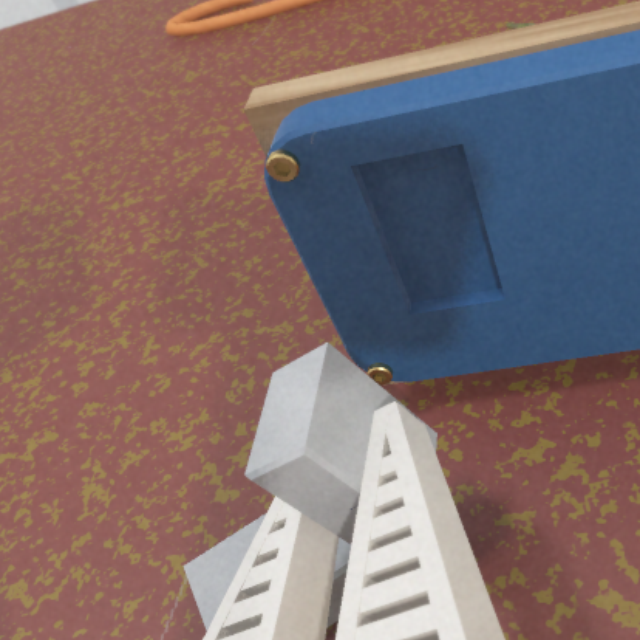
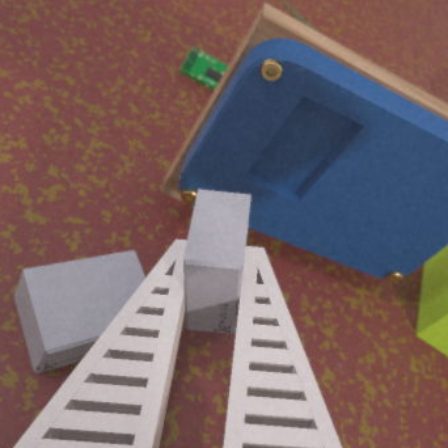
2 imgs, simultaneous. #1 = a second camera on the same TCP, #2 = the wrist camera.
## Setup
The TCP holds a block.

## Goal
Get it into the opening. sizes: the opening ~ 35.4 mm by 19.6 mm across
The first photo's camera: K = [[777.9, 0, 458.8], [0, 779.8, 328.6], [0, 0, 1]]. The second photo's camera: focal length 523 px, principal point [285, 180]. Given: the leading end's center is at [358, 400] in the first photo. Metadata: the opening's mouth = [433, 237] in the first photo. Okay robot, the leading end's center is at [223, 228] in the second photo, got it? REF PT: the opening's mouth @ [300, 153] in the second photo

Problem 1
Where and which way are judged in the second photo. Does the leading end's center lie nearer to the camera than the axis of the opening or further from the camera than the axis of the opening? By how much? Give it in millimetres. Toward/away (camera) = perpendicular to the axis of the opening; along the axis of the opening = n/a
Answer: further, 5.0 mm
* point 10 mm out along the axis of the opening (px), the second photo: [300, 177]
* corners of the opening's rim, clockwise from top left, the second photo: [303, 95], [364, 126], [298, 202], [242, 178]
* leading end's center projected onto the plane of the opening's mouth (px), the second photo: [233, 160]

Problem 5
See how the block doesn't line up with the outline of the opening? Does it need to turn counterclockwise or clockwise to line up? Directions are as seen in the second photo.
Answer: clockwise

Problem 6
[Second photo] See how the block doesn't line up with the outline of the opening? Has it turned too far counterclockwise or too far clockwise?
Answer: counterclockwise
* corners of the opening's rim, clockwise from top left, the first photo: [350, 166], [462, 143], [505, 299], [409, 314]
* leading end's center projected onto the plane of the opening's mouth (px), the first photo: [375, 300]

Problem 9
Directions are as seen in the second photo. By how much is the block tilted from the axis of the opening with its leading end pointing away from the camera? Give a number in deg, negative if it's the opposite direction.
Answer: 0
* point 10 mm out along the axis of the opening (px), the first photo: [430, 272]
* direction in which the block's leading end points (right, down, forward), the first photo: [0.03, -0.70, 0.71]
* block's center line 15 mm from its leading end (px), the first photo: [346, 472]
